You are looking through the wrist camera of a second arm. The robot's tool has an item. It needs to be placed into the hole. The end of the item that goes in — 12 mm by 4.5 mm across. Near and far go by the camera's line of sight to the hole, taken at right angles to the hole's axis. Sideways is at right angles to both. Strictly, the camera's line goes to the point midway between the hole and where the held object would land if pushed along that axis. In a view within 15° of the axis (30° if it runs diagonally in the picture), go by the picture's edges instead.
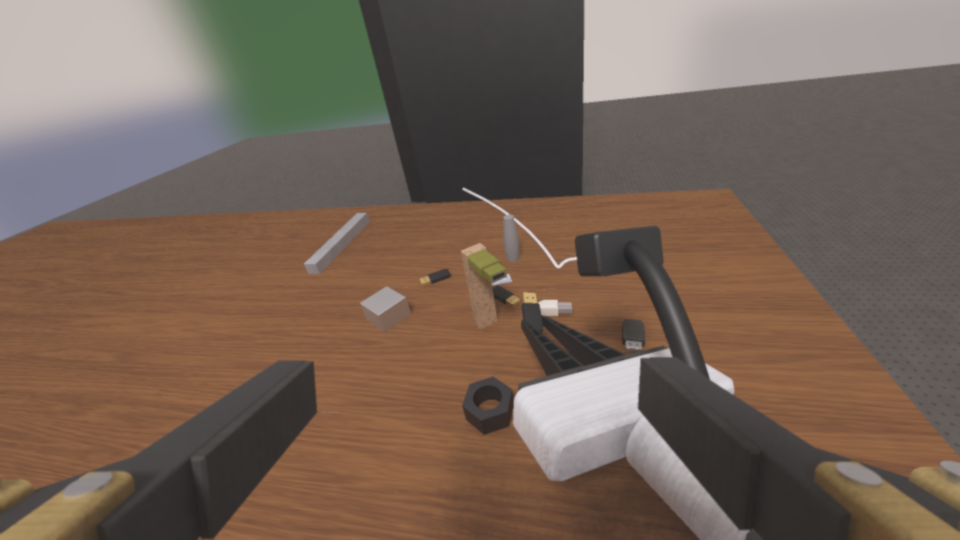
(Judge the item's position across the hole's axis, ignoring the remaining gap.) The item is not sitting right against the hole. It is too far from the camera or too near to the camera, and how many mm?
Too far from the camera, by 37 mm.

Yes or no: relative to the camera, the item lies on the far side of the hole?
Yes

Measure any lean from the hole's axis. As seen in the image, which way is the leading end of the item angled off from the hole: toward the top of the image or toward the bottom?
top

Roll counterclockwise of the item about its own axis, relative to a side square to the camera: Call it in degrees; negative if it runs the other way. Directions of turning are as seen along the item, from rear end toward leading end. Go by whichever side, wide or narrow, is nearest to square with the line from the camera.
-21

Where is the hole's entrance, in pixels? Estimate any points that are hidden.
(498, 276)

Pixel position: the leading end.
(528, 294)

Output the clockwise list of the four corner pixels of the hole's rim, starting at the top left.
(492, 276), (504, 271), (504, 275), (493, 280)

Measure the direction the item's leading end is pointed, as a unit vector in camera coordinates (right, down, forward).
[-0.05, -0.78, 0.62]

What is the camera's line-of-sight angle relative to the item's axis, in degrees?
56°

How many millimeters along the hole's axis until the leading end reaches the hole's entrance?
9 mm

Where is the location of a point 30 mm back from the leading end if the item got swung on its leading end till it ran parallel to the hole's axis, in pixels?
(548, 310)

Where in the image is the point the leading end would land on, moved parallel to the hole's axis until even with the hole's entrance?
(523, 289)
